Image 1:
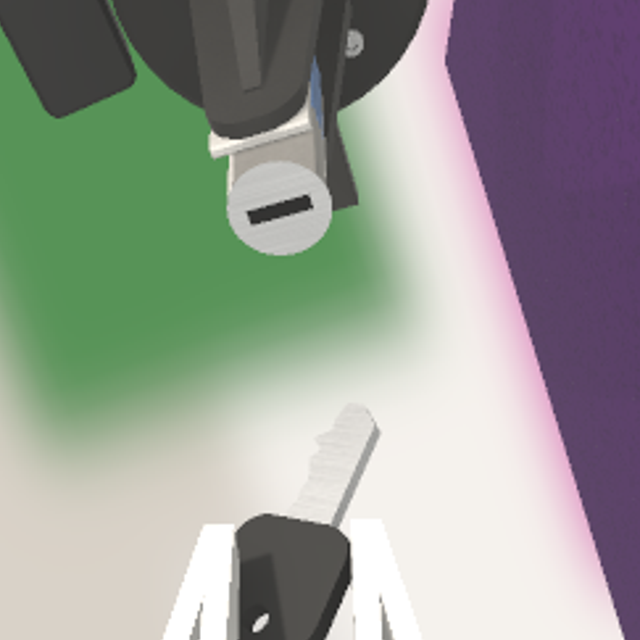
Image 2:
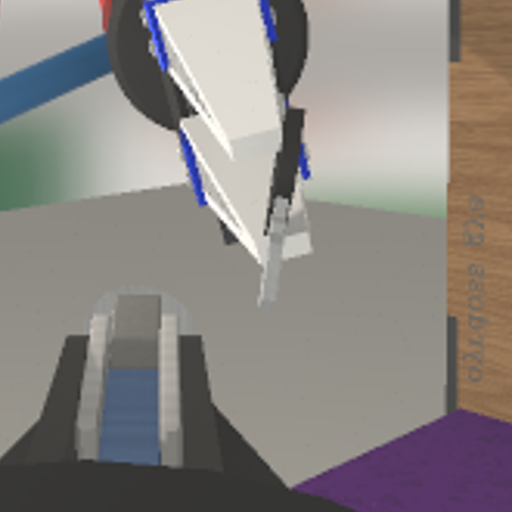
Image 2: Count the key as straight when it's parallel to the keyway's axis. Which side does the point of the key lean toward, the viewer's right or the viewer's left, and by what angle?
The viewer's left, 13.0°
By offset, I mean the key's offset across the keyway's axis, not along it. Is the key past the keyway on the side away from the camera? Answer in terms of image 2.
Yes
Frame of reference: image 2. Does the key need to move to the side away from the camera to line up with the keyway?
No
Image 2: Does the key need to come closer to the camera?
Yes.
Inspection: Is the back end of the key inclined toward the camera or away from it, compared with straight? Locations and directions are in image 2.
The back end is inclined 28.4° toward the camera.
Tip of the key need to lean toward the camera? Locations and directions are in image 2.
Yes
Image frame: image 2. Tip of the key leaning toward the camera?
No
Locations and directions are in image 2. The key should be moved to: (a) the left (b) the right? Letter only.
a
